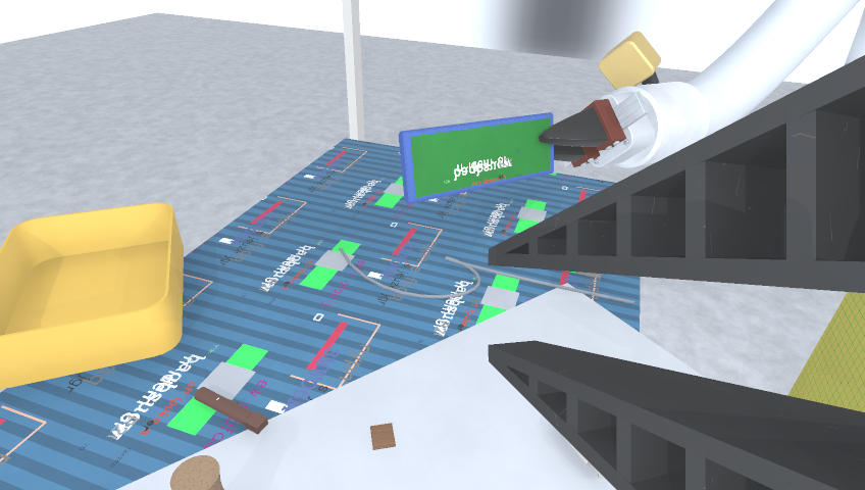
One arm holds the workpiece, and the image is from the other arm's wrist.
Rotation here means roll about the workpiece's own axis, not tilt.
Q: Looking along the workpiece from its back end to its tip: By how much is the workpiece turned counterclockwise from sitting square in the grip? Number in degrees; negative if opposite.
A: 31.0
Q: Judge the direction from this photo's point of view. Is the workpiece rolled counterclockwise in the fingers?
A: No
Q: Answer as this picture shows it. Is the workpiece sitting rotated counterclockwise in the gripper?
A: No
